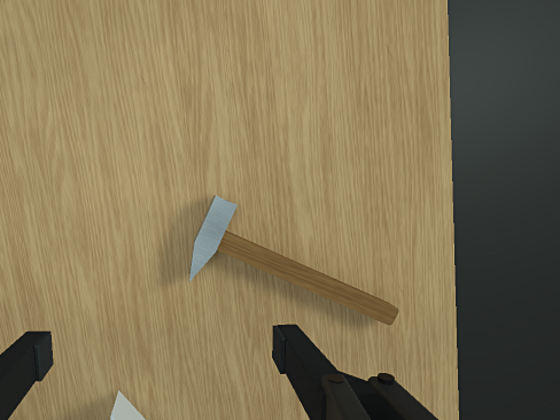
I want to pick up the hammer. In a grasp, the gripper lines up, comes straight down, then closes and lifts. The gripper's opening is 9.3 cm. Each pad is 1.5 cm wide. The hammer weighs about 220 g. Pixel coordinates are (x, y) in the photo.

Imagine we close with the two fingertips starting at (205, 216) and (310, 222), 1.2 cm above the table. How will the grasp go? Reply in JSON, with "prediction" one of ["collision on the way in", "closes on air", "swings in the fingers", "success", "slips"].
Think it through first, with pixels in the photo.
Way in: a finger hits the hammer at (205, 225).
Answer: {"prediction": "collision on the way in"}
